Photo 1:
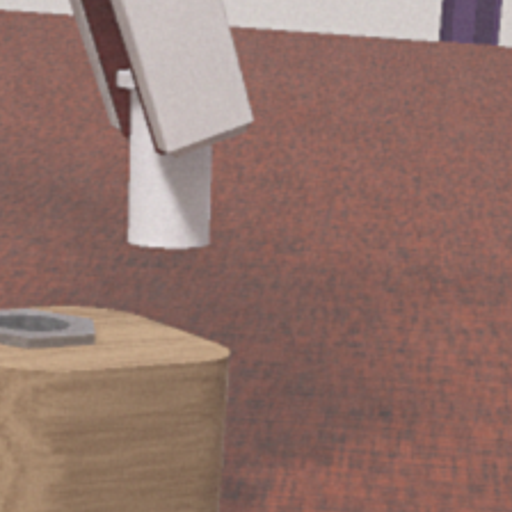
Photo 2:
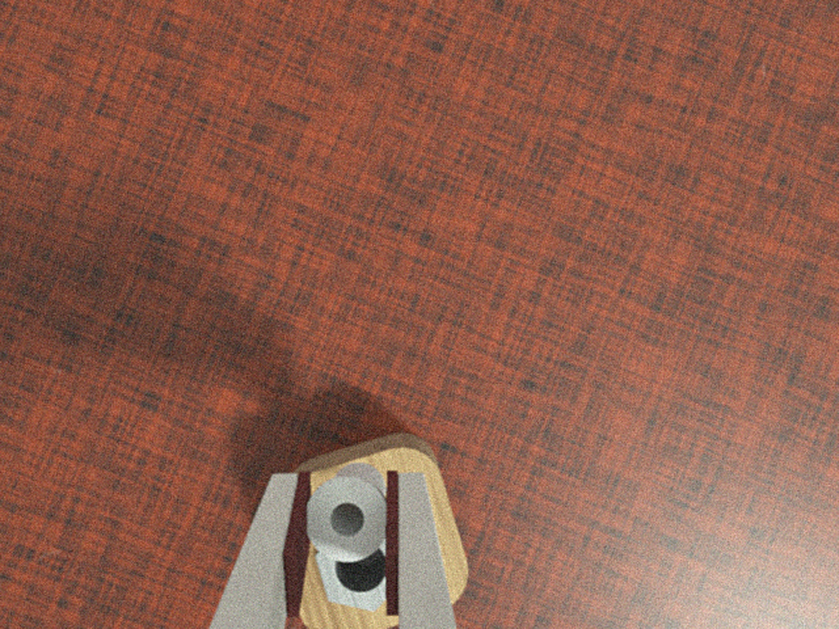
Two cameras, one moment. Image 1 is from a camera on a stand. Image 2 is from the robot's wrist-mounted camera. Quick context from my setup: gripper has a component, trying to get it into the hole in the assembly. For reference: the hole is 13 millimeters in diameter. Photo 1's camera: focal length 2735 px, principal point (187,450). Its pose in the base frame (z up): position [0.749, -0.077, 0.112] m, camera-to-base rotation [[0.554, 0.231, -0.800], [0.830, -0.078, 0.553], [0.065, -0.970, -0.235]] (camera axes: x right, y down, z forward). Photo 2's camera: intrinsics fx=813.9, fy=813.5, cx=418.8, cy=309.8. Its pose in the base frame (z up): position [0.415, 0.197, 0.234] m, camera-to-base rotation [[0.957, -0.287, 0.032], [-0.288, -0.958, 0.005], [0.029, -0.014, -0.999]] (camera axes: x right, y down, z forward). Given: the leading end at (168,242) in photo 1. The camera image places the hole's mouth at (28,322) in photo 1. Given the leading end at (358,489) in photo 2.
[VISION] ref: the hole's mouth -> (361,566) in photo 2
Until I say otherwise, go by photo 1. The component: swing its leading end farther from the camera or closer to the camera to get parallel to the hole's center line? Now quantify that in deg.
Farther, 2°
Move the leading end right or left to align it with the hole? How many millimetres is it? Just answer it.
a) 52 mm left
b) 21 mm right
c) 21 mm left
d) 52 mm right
c
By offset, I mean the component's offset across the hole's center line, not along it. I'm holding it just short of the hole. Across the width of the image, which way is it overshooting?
To the right.
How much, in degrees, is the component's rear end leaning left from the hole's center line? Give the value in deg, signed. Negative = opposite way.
2
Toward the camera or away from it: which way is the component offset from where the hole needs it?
Away
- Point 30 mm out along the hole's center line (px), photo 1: (38,131)
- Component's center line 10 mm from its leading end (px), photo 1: (170,178)
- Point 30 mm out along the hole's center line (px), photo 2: (355,608)
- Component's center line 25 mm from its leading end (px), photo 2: (347,517)
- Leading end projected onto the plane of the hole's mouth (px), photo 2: (361,478)
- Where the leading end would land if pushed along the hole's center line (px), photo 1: (163,323)
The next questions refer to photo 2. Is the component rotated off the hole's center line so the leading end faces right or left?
Right
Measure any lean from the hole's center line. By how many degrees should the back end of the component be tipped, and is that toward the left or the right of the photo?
3°, toward the right.
